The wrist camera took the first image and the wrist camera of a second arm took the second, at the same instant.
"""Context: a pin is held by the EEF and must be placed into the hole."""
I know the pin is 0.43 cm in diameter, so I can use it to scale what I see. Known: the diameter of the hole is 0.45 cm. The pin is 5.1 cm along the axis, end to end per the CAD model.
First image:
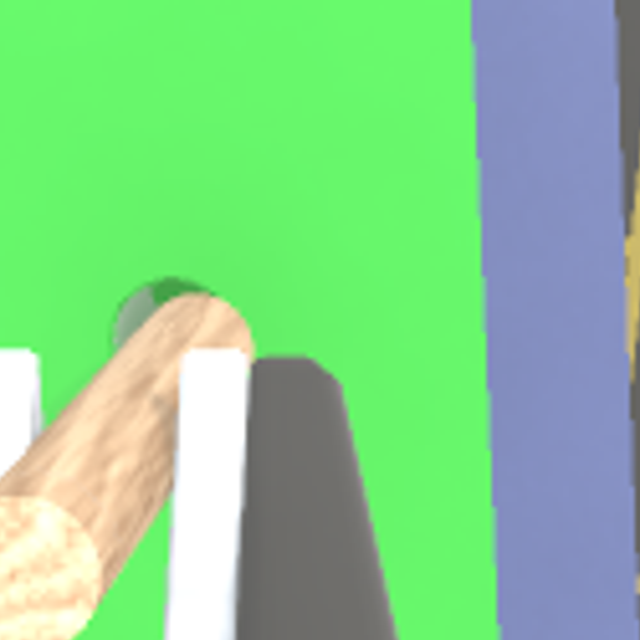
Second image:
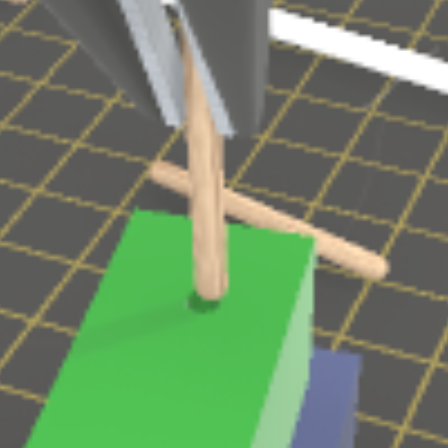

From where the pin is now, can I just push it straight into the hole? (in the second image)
Not yet. Swing the pin's tail end 2° right, pivoting on its leading end. Shift the pin 1 mm left. Then guide it straight in.
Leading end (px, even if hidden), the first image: [201, 344]
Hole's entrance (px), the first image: [172, 340]
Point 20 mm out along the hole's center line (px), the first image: [139, 412]
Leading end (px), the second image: [212, 295]
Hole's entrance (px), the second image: [203, 300]
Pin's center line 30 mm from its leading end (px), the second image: [202, 106]
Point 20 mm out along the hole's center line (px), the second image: [203, 179]
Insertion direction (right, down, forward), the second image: [-0.01, 0.82, 0.58]
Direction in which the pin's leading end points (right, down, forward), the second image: [0.03, 0.82, 0.56]
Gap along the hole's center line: 1 mm
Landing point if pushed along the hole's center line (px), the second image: [212, 302]
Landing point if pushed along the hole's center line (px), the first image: [203, 340]
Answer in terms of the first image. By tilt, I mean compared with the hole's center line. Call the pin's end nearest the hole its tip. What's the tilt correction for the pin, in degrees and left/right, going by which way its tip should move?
3° left
